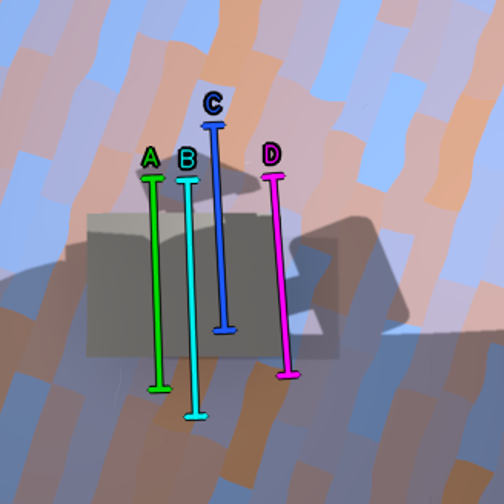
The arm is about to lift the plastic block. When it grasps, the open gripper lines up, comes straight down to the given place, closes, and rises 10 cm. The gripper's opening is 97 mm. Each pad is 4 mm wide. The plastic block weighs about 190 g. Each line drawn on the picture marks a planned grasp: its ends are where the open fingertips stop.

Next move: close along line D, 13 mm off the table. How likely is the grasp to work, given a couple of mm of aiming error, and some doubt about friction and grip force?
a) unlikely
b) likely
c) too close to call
a
